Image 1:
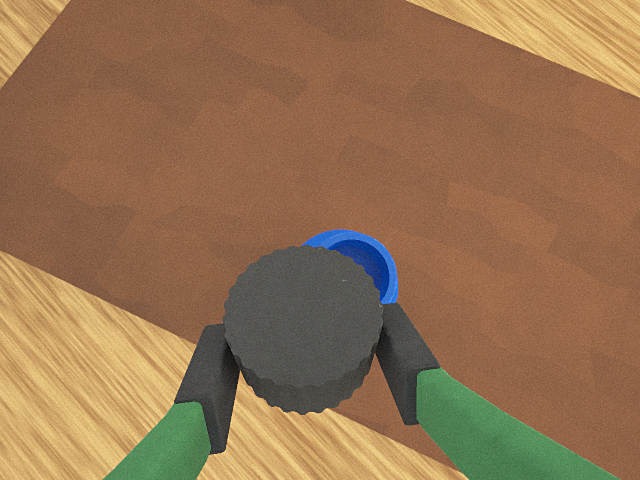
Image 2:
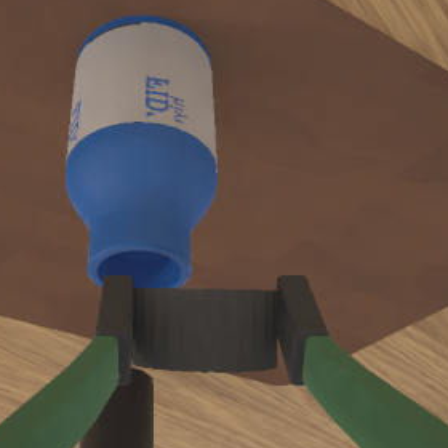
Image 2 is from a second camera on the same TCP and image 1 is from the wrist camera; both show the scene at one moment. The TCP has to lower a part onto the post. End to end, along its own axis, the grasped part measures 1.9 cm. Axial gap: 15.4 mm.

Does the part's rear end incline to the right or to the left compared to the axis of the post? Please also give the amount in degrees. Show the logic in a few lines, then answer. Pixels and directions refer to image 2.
Leading end at (204,289)
10 mm back along its center line: (204,328)
If it were straight, that would be at (206,324)
The difference has a component of 0.9 px to the left
At about 3.97 px/mm, that's 0.9 / 3.97 = 0.2 mm
Its rear end leans asin(0.2 / 10) = 1° that way, so its leading end points to the right
=> 1 deg left

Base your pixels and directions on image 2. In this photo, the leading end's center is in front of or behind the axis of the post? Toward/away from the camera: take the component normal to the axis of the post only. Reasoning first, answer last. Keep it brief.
Leading end at (204,289), post at (139,273)
Gap along the axis ≈ 15.4 mm
Pushed straight on, it lands at (202,239)
Its miss has a component of 33.4 px toward the viewer
Scale that way ≈ 1.9 px/mm
Offset = 33.4 / 1.9 = 17.6 mm
=> in front

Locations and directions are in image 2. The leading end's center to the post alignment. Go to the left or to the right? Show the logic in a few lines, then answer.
Leading end at (204,289), post at (139,273)
Gap along the axis ≈ 15.4 mm
Pushed straight on, it lands at (202,239)
Its miss has a component of 63.6 px to the right
Scale that way ≈ 3.56 px/mm
Offset = 63.6 / 3.56 = 17.9 mm
=> left

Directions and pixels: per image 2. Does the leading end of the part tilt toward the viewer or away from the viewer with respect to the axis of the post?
toward
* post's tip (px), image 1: (352,275)
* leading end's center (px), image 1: (305,341)
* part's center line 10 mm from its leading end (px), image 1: (304,323)
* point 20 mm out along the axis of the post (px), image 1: (362,267)
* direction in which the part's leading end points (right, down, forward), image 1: [0.00, 0.66, 0.75]
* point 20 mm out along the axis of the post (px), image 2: (137,336)
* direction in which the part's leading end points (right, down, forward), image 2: [0.02, -0.99, 0.10]
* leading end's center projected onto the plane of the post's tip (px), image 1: (305,338)
